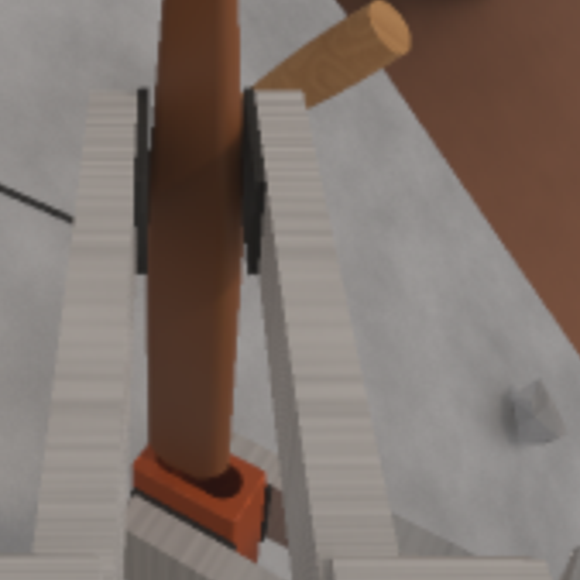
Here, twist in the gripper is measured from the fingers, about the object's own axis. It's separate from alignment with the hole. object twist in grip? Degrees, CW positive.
+28°
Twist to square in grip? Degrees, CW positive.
-28°
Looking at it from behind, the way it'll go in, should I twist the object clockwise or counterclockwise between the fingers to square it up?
counterclockwise
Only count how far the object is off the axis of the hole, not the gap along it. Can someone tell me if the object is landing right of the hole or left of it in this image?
It's landing left of it.
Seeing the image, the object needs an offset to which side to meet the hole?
The right
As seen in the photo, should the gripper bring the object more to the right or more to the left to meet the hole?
It should bring it more to the right.
